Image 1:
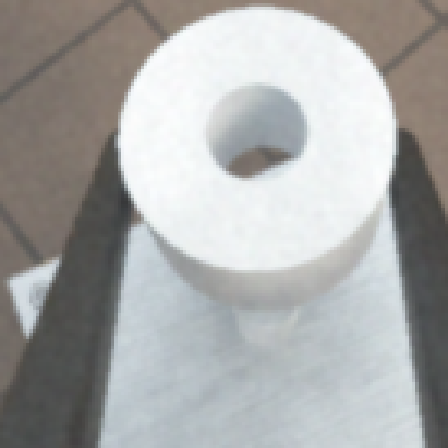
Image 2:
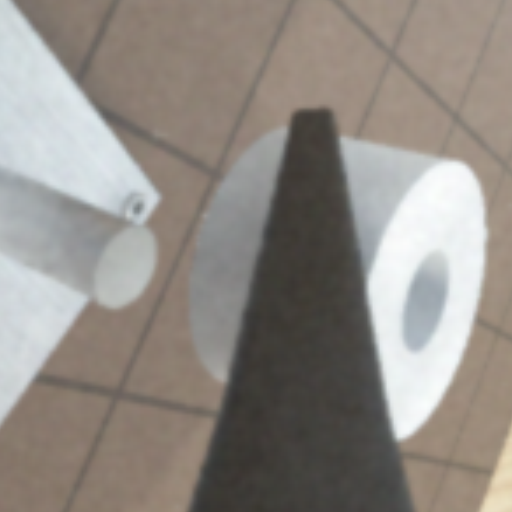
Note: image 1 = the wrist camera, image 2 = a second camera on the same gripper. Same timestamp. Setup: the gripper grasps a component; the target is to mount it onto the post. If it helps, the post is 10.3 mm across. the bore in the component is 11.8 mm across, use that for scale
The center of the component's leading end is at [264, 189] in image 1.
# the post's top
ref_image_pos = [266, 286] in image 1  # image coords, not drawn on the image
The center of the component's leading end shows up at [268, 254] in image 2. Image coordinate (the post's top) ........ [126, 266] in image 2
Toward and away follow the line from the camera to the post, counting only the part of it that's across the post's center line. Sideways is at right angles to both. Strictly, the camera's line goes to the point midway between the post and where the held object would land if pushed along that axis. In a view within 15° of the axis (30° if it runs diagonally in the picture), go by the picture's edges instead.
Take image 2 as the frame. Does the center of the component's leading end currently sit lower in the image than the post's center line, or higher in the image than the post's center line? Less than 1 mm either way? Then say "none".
Higher

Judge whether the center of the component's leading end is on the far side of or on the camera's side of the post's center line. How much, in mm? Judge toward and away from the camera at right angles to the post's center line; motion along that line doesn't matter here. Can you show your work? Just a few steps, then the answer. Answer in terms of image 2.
Leading end at [268, 254], post at [126, 266]
Gap along the axis ≈ 13.6 mm
Pushed straight on, it lands at [184, 219]
Its miss has a component of 32.3 px away from the camera
Scale that way ≈ 4.99 px/mm
Offset = 32.3 / 4.99 = 6.5 mm
Final answer: 6.5 mm to the far side
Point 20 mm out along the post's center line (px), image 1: [266, 262]
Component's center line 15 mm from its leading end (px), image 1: [259, 149]
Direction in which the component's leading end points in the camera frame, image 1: [0.04, 0.48, 0.88]
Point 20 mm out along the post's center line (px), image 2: [256, 326]
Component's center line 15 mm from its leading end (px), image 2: [378, 286]
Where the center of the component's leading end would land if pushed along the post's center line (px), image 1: [264, 211]
